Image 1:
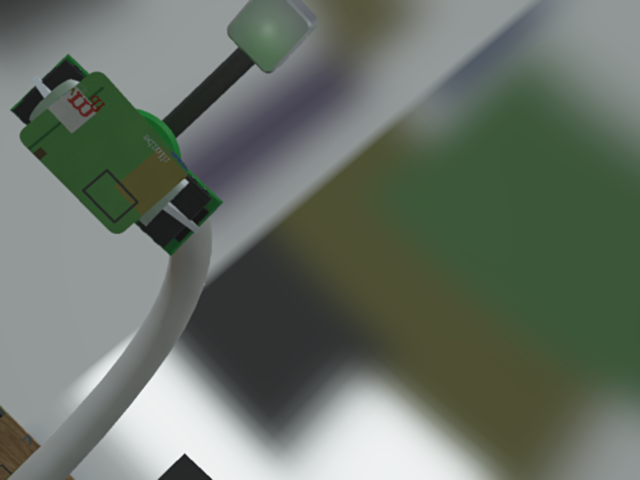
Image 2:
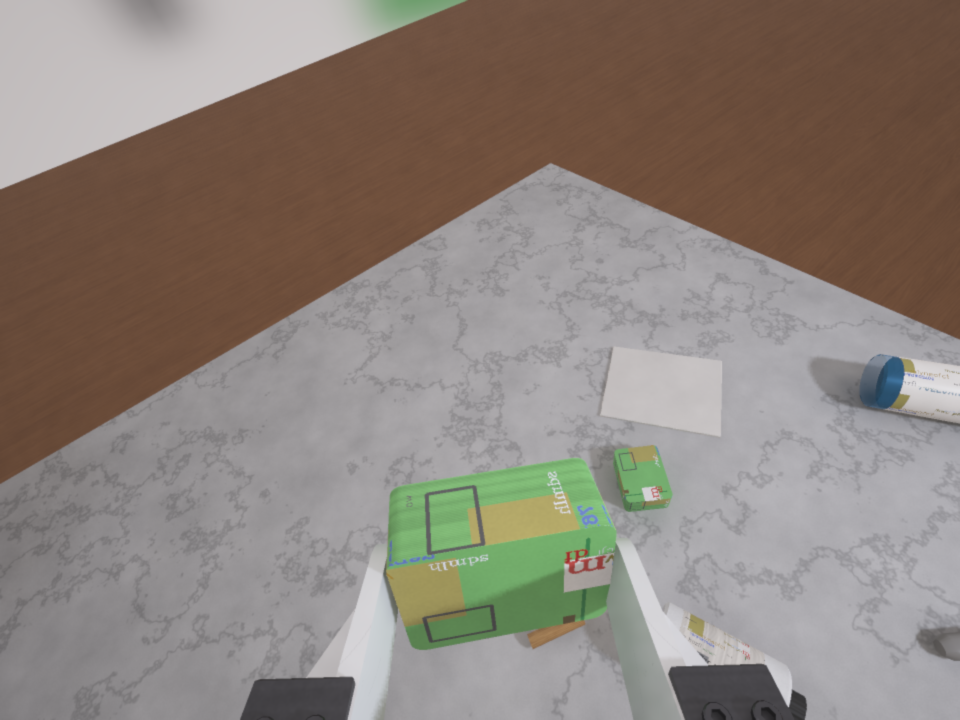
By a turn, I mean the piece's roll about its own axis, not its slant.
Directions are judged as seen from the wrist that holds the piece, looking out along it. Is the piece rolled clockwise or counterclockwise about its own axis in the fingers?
Counterclockwise
